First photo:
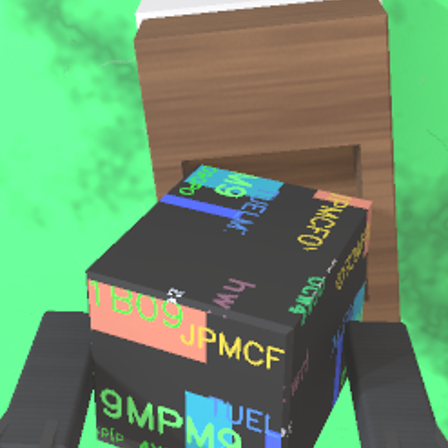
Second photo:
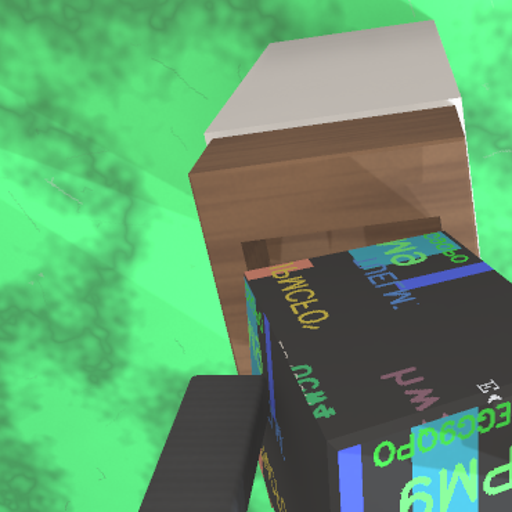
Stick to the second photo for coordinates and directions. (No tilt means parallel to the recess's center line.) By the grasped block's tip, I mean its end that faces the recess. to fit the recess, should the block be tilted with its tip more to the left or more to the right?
right

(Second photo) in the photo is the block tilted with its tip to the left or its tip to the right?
left

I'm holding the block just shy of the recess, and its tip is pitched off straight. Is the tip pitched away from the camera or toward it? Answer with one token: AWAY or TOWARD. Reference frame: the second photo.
AWAY

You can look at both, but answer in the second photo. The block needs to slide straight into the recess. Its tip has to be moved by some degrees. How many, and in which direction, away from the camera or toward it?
7 degrees, toward the camera.

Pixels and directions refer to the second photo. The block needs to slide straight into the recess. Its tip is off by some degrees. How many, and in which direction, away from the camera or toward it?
7 degrees, away from the camera.

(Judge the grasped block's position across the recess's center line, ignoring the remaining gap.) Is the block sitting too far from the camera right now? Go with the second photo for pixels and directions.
No

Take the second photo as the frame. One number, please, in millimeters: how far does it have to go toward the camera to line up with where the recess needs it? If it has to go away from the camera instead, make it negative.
-1.0 mm

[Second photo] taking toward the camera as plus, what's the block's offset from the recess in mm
+1.0 mm

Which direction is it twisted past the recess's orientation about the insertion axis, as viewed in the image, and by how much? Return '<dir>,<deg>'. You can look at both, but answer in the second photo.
clockwise,8
